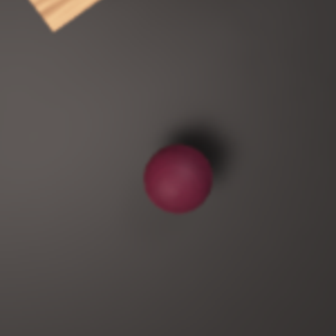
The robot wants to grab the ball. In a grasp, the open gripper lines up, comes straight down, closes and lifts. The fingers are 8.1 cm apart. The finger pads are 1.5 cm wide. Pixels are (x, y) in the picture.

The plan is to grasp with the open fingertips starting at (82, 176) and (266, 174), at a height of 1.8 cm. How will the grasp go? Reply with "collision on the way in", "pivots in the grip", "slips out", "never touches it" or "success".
success
